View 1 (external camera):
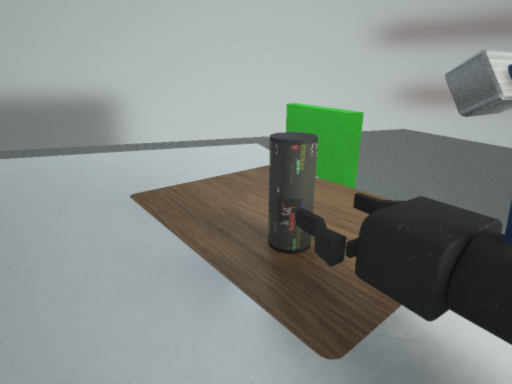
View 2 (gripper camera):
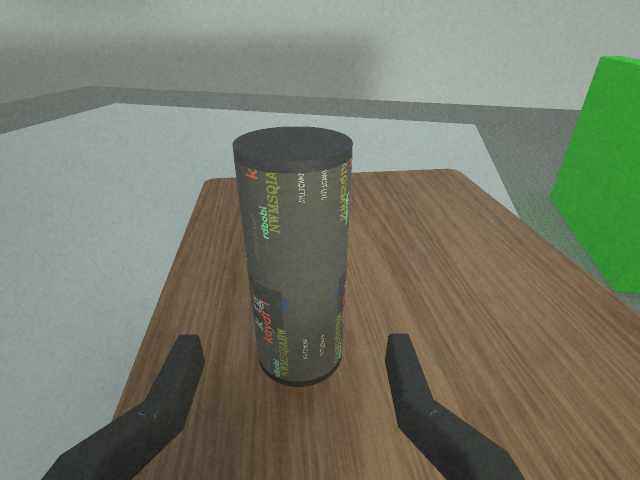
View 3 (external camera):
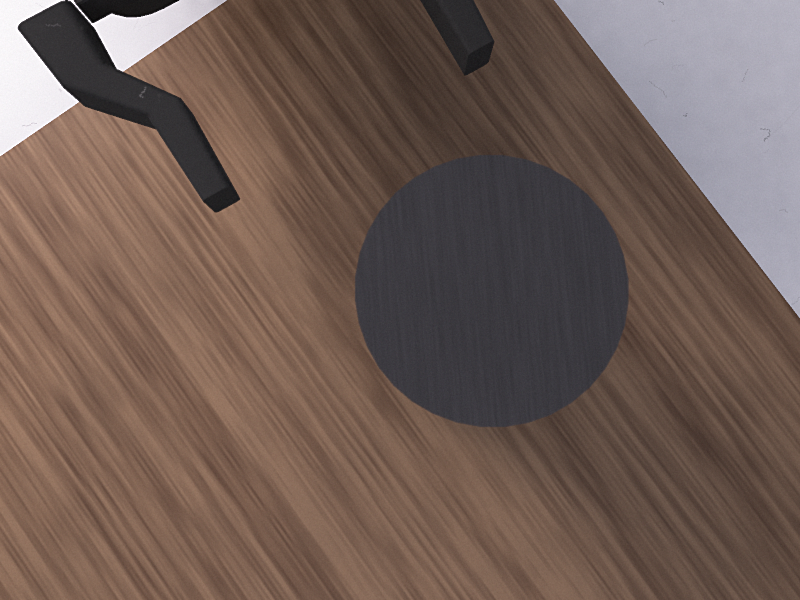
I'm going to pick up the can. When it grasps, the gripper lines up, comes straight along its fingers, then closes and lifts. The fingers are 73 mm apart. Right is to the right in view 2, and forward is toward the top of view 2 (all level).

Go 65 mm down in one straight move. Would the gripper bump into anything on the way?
Yes
